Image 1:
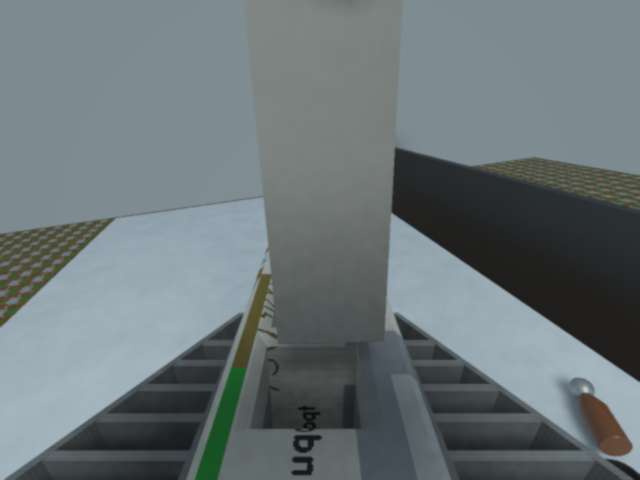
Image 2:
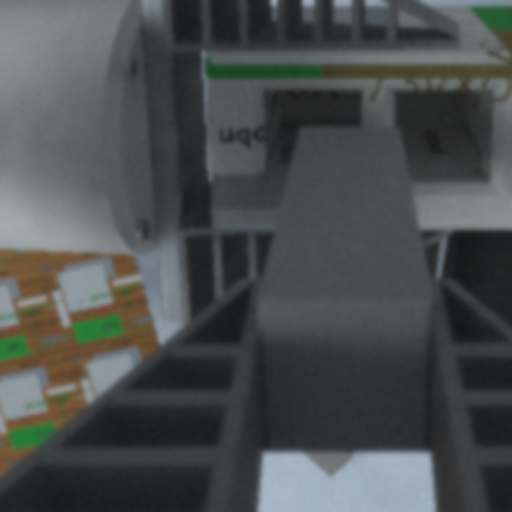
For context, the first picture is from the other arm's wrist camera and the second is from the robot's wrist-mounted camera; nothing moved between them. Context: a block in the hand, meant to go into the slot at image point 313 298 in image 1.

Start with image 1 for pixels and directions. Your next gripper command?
Shift the block 4 mm left and 19 mm to the far side. Then guide it straight in.

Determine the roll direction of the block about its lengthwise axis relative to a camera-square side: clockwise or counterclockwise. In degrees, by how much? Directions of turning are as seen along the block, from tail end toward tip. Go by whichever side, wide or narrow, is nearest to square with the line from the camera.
0.9 degrees counterclockwise

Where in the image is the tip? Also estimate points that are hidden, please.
[329, 314]

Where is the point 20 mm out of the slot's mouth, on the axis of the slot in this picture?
[312, 227]

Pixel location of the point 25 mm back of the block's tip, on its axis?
[326, 193]

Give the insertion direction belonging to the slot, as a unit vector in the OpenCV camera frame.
[0.00, 0.92, 0.39]

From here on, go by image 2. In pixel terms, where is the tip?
[349, 172]

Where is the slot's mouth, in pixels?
[444, 140]

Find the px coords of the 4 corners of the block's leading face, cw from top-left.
[304, 129], [395, 129], [394, 214], [305, 214]

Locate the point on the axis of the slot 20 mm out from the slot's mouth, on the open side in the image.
[457, 176]

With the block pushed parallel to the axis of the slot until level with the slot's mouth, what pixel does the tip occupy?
[349, 157]

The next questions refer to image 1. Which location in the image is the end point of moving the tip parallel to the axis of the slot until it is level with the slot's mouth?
[329, 348]

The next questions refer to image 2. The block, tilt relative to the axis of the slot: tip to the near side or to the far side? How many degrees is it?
1.9 degrees to the far side

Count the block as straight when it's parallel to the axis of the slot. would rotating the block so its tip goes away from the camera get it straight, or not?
no
